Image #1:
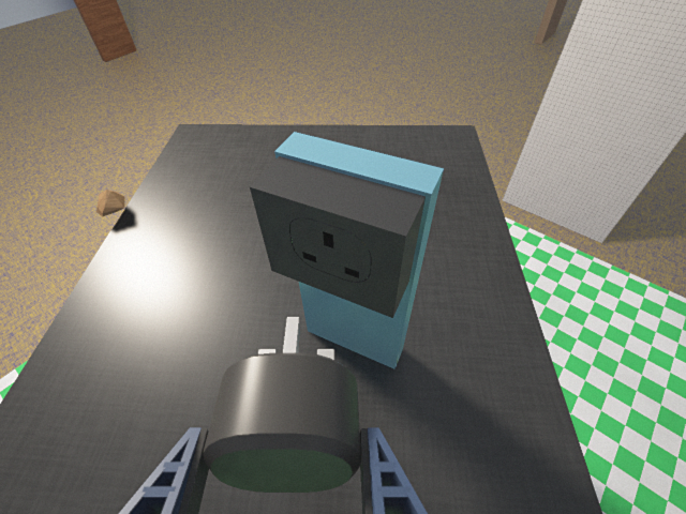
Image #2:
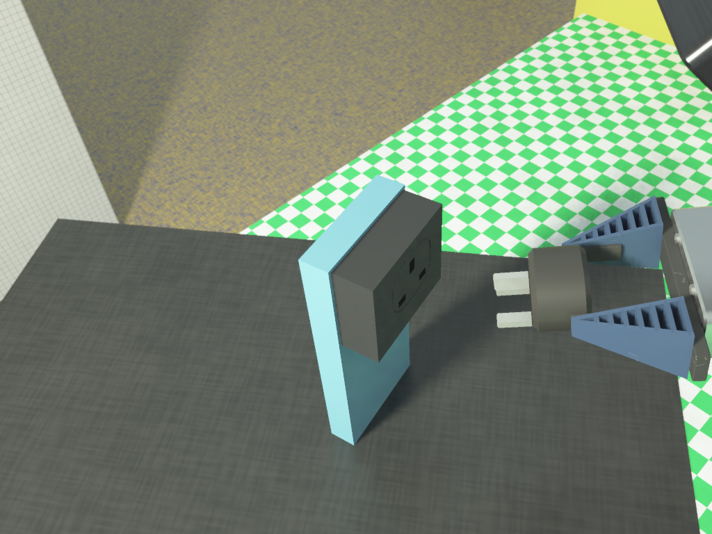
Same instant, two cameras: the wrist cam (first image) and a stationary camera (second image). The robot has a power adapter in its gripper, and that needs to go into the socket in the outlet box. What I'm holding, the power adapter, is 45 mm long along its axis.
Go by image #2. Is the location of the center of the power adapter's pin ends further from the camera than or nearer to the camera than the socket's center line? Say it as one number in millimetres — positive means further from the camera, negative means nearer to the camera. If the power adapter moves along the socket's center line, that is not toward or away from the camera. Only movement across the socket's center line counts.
2.8

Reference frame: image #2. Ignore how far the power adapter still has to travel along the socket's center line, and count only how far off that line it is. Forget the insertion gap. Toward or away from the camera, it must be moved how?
Toward the camera

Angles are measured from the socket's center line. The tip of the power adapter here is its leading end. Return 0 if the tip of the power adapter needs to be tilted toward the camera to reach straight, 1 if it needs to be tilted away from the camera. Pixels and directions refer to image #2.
1

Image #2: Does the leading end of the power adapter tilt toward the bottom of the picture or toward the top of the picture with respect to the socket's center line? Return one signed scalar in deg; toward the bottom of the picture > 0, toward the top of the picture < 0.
26
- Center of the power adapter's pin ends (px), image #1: (295, 336)
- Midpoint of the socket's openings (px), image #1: (329, 251)
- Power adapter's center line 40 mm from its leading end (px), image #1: (284, 453)
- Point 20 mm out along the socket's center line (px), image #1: (307, 284)
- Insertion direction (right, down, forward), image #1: [0.44, -0.68, 0.58]
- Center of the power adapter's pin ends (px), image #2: (495, 292)
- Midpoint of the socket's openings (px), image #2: (412, 275)
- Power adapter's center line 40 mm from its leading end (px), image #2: (576, 286)
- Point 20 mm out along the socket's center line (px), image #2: (445, 289)
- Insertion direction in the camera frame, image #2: [-0.84, -0.36, 0.40]
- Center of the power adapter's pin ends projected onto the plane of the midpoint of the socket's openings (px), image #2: (419, 261)
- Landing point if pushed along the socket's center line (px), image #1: (346, 253)

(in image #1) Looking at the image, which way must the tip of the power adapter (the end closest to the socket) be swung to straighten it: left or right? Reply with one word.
right

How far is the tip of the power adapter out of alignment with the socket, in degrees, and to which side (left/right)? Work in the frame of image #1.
21 degrees, left
